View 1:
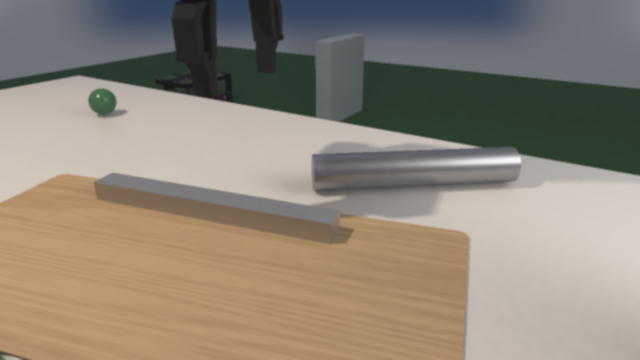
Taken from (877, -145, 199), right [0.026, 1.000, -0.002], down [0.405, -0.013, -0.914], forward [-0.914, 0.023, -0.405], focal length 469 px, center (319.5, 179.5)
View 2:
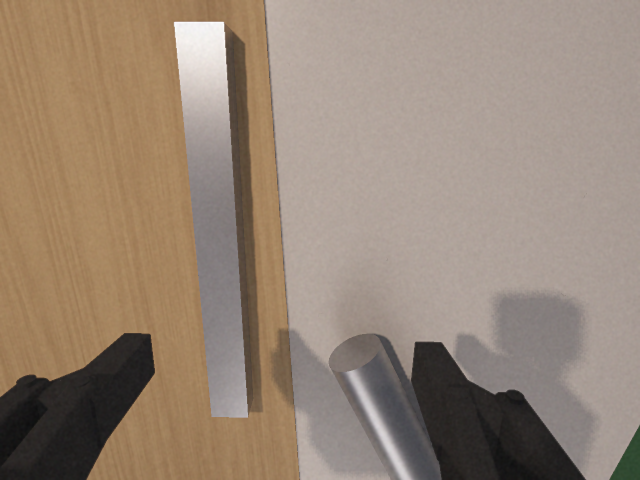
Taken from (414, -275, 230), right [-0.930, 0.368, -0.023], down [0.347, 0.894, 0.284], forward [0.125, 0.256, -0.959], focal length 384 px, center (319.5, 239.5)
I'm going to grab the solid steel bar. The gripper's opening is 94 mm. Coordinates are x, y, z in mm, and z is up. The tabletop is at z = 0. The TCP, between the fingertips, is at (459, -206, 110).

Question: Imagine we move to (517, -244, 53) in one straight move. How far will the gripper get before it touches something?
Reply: All the way

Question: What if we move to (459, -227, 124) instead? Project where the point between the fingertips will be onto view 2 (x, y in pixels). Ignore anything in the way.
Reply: (250, 329)

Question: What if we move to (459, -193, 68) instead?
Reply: (303, 330)

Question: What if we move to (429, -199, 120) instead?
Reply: (369, 367)

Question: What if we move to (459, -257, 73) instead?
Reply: (245, 209)

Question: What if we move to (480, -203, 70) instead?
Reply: (253, 327)

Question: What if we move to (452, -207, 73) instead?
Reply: (304, 305)
